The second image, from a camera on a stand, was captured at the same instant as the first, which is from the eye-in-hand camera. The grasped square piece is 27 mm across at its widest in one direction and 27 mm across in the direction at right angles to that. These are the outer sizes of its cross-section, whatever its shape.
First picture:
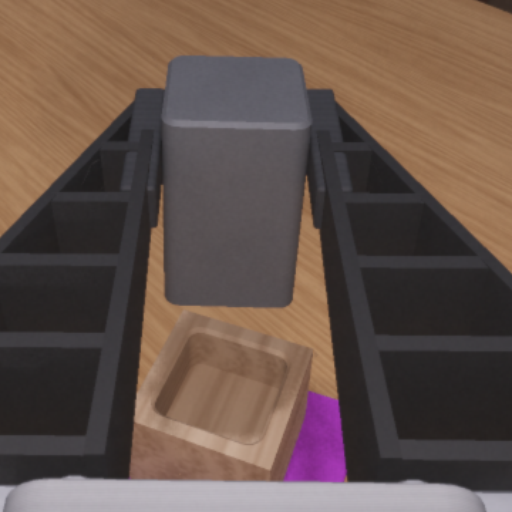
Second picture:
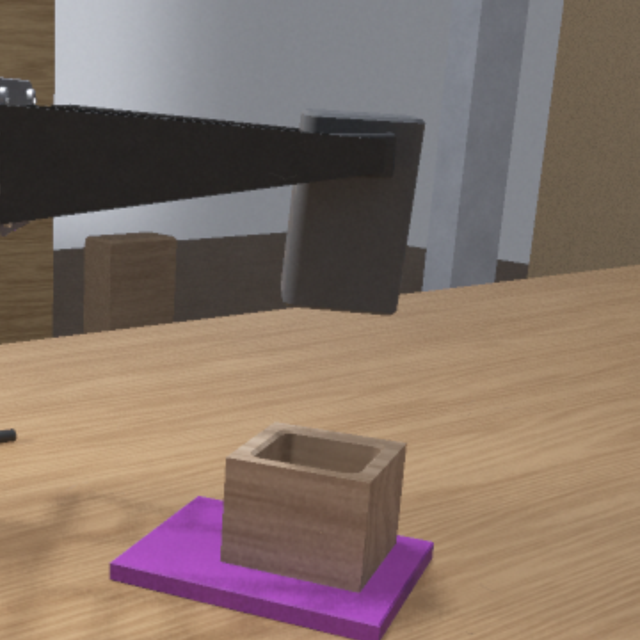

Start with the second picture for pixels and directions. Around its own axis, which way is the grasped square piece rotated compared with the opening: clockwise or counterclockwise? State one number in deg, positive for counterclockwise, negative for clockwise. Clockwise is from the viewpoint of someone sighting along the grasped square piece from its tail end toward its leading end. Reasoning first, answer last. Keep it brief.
Across its leading end, its midline runs from (284, 296) to (387, 305)
Matched to the opening, that would run from (287, 293) to (386, 308)
So it's rolled about 20° counterclockwise
Answer: +20
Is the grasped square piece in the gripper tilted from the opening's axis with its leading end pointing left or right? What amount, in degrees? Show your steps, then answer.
Leading end at (335, 301)
30 mm back along its center line: (352, 178)
If it were straight, that would be at (346, 178)
The difference has a component of 6.3 px right
At about 4.26 px/mm, that's 6.3 / 4.26 = 1.5 mm
Its tail end leans asin(1.5 / 30) = 3° that way, so its leading end points left
Answer: 3° left
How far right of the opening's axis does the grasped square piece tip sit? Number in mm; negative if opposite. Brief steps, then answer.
Leading end at (335, 301), opening at (318, 449)
Gap along the axis ≈ 39.3 mm
Pushed straight in, it lands at (323, 451)
Its miss has a component of 5.0 px right
Scale that way ≈ 3.95 px/mm
Offset = 5.0 / 3.95 = 1.3 mm
Answer: +1.3
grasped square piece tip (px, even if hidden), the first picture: (228, 265)
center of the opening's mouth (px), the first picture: (222, 381)
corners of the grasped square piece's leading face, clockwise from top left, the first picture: (174, 227), (281, 230), (289, 308), (167, 305)
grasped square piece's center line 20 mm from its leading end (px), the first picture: (231, 193)
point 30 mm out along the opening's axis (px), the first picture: (224, 298)
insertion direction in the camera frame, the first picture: [0.00, 0.81, 0.59]
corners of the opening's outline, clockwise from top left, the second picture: (250, 455), (285, 428), (384, 444), (355, 473)
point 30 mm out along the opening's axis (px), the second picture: (327, 336)
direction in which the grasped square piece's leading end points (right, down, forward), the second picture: [-0.06, 0.95, 0.31]
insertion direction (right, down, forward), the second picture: [-0.01, 0.96, 0.29]
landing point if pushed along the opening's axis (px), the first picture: (225, 377)
